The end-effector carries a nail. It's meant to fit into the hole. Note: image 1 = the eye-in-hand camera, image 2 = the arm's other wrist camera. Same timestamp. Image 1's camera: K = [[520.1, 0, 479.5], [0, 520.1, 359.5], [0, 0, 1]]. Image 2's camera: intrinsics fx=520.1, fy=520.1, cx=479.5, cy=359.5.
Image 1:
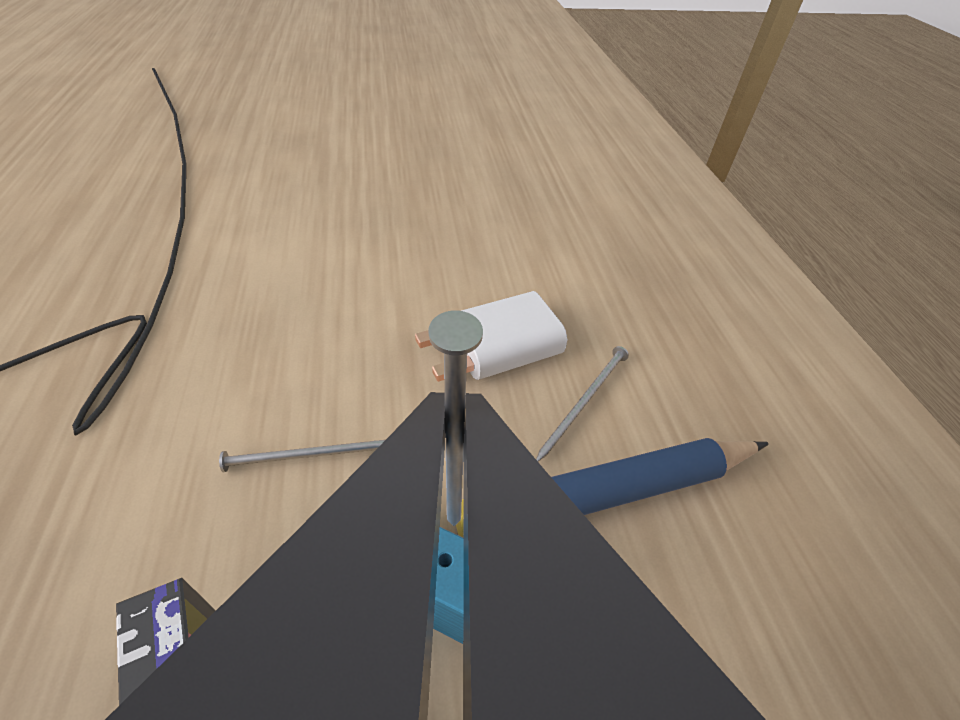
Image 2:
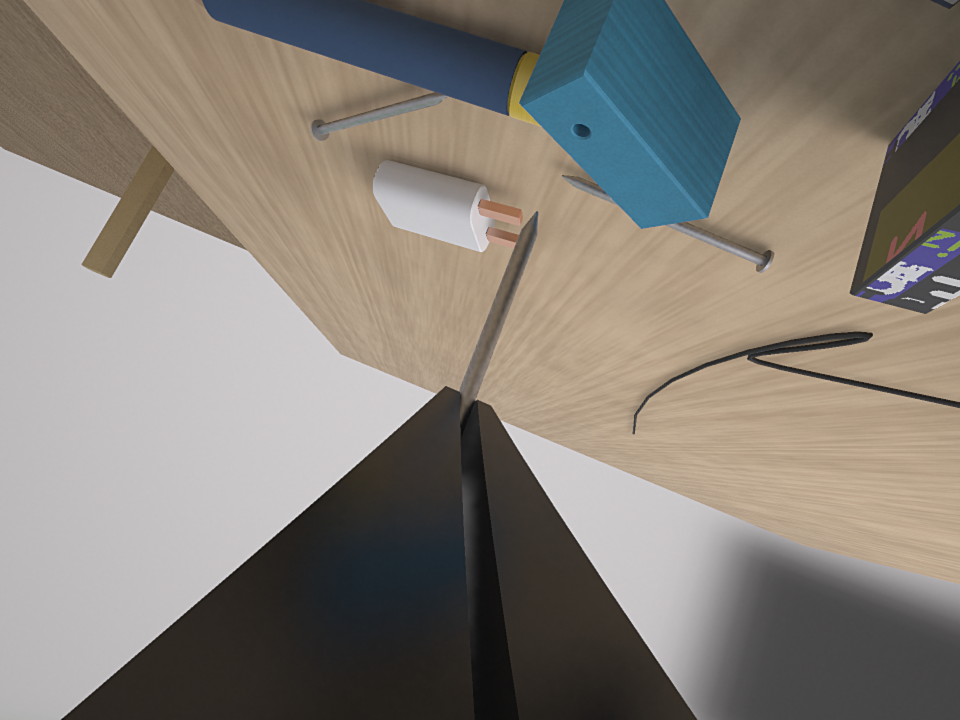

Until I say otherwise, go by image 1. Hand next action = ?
Swing the nail's rear end 4° to the far side, pivoting on its tip. Shift the nail 2.1 mm left and 0.8 mm to the near side. Then guide it straight in.
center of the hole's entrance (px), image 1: (445, 559)
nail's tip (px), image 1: (453, 524)
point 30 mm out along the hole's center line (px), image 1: (446, 513)
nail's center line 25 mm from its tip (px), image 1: (454, 483)
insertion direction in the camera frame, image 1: [-0.05, 0.67, 0.74]
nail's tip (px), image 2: (537, 211)
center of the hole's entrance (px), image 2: (580, 131)
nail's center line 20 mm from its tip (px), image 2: (506, 292)
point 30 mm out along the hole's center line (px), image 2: (533, 247)
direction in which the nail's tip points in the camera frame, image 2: [0.35, -0.90, 0.26]
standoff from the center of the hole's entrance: 21.8 mm
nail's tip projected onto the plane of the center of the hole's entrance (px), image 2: (571, 129)
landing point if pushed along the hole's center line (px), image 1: (452, 557)

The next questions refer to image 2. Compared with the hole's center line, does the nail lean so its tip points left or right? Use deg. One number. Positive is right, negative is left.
-1

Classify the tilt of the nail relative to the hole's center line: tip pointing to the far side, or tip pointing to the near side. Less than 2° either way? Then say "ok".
far side
